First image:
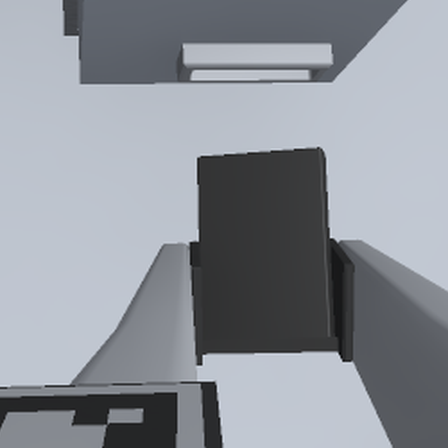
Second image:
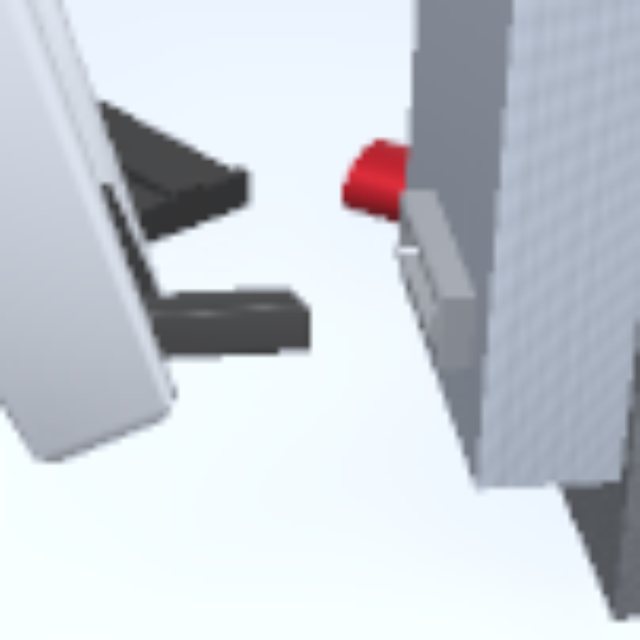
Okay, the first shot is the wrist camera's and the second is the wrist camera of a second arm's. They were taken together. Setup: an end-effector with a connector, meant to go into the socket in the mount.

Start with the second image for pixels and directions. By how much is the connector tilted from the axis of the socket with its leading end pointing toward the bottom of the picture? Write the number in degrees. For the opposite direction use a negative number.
-1
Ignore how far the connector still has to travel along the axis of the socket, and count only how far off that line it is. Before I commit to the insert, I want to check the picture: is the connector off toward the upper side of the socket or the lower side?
It's off toward the lower side in the picture.
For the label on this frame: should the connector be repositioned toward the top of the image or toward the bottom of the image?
Top
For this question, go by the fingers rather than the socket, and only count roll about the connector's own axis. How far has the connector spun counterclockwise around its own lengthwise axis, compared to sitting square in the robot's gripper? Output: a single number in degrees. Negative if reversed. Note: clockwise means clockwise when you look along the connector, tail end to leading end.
17
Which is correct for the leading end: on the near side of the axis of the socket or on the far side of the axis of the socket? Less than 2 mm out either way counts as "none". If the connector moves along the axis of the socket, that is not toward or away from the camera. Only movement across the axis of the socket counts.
none
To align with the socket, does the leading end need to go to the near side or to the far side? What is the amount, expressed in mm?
0.9 mm to the near side
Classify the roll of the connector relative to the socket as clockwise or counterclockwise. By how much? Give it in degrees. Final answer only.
24° counterclockwise
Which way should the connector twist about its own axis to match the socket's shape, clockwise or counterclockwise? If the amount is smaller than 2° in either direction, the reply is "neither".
clockwise
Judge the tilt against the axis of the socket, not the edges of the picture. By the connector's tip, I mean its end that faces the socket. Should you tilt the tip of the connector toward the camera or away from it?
away
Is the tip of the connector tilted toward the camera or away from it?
toward
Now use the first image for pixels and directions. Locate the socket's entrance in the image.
[254, 75]
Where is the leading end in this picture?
[261, 154]
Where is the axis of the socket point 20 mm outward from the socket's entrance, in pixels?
[264, 206]
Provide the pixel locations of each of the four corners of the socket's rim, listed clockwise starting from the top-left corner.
[193, 70], [320, 69], [311, 79], [188, 80]
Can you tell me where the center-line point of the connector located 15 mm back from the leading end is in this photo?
[264, 254]
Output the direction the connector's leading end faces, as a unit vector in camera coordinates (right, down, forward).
[-0.02, -0.98, 0.20]
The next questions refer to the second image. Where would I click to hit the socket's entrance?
[417, 277]
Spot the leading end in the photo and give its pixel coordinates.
[301, 318]
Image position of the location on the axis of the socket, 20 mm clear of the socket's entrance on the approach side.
[212, 285]
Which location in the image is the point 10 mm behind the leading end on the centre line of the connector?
[197, 323]
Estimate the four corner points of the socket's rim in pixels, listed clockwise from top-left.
[401, 211], [436, 305], [433, 348], [399, 252]
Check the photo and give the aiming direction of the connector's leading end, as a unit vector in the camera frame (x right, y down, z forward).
[0.99, -0.05, 0.13]
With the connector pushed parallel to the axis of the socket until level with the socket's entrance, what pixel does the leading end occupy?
[416, 313]
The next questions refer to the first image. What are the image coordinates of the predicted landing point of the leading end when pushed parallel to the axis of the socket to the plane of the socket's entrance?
[255, 82]
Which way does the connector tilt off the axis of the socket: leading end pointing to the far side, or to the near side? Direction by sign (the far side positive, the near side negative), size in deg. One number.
-1
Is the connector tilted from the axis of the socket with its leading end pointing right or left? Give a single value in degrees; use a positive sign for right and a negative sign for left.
2
